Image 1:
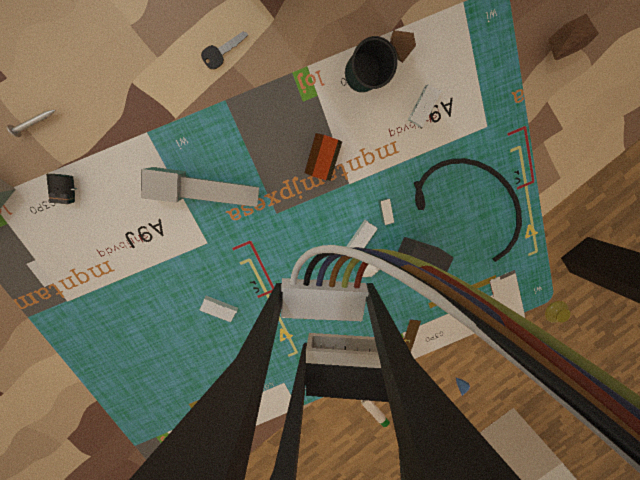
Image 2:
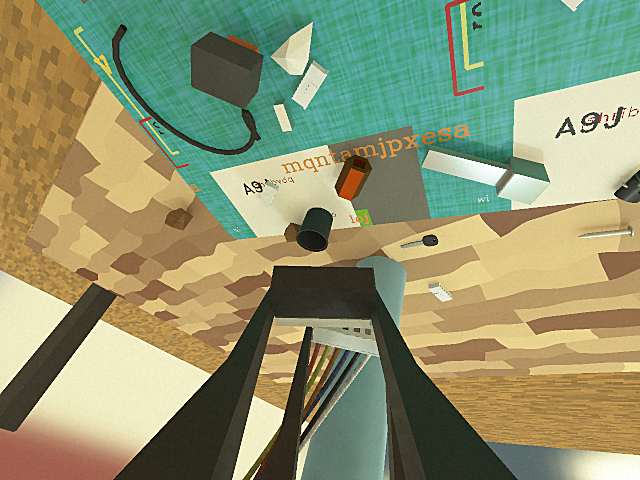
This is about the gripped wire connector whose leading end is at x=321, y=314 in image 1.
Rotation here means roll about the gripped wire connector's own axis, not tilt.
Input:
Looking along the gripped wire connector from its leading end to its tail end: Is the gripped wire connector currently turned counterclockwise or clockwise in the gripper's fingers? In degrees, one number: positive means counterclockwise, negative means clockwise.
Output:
-6
